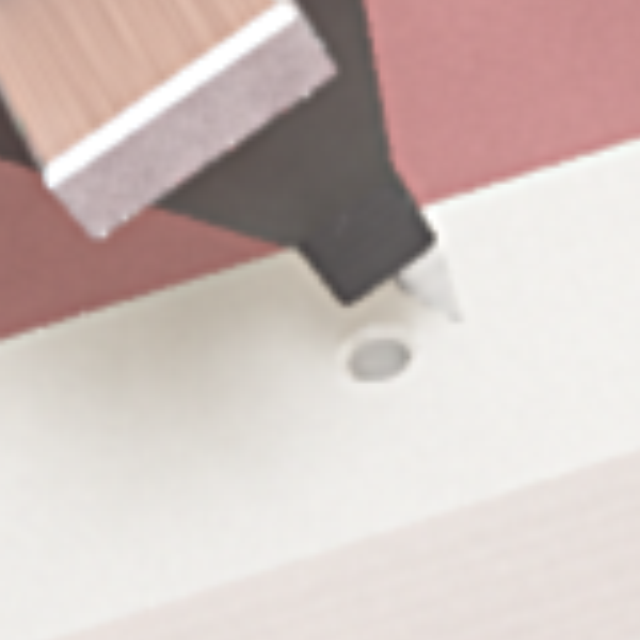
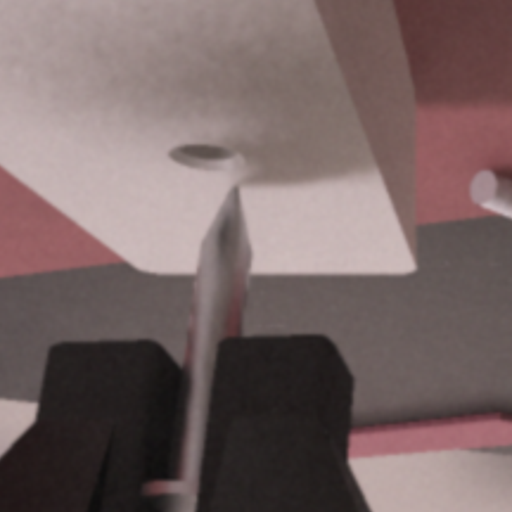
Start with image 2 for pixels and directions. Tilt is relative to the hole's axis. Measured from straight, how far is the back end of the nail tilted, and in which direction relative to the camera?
17°, toward the camera
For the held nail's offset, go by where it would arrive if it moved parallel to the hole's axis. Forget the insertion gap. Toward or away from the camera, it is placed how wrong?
Too far away from the camera
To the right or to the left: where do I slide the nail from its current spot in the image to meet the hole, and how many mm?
To the left, 2.2 mm
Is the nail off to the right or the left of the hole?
It's off to the right.
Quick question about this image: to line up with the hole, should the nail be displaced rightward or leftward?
It should be displaced leftward.
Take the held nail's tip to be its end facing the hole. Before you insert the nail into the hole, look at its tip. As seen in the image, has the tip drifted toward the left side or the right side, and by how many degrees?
The right side, 6 degrees
